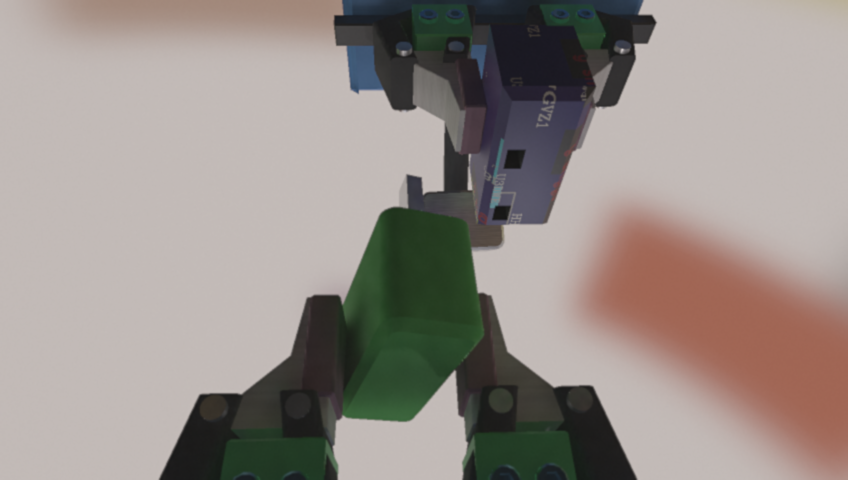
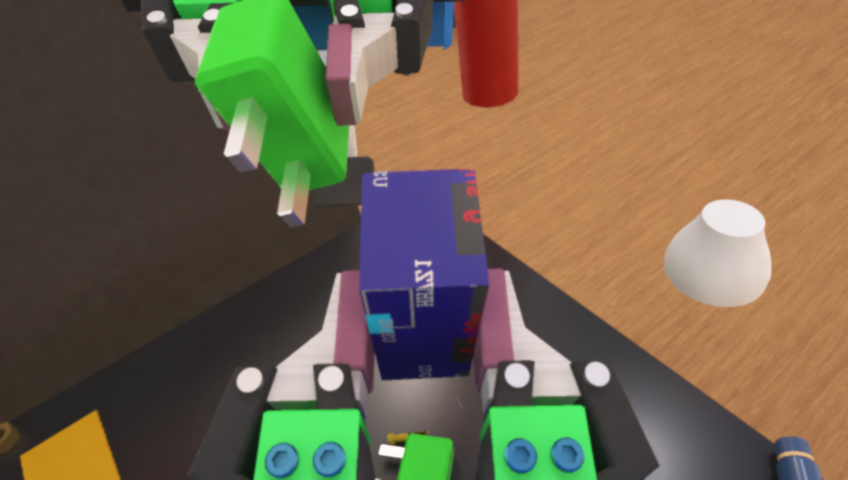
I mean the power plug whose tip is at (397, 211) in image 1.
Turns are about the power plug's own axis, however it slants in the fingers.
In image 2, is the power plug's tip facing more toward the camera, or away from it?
toward

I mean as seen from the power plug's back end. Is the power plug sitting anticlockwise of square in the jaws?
no

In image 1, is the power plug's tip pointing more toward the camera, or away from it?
away
